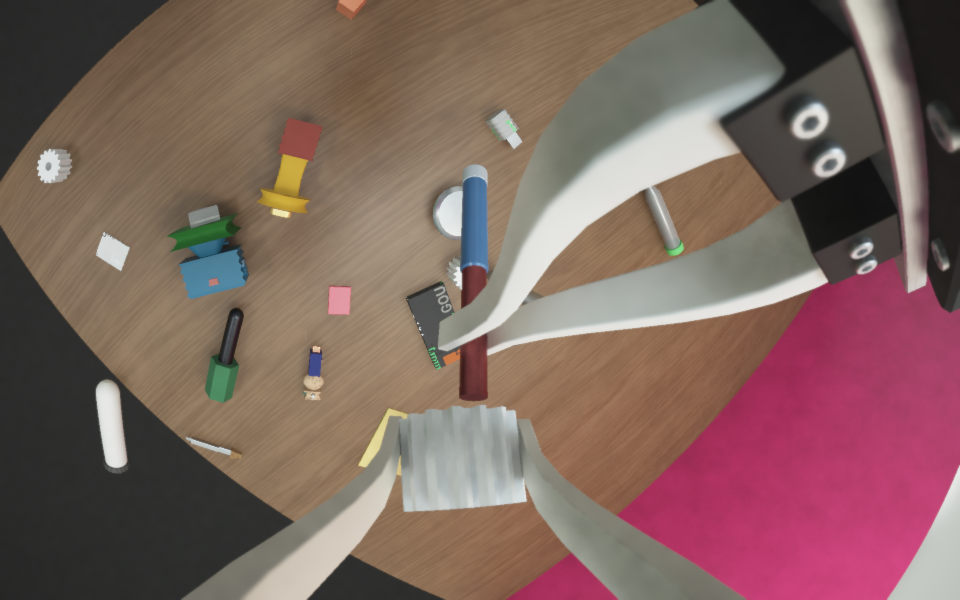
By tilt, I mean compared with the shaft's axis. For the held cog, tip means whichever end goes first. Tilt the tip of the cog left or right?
Right

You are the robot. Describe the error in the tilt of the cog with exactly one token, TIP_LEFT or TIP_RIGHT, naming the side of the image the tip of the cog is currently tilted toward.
TIP_LEFT

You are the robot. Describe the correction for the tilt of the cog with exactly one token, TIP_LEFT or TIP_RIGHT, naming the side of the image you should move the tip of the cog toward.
TIP_RIGHT

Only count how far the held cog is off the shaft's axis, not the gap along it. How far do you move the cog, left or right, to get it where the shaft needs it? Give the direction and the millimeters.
4.1 mm right
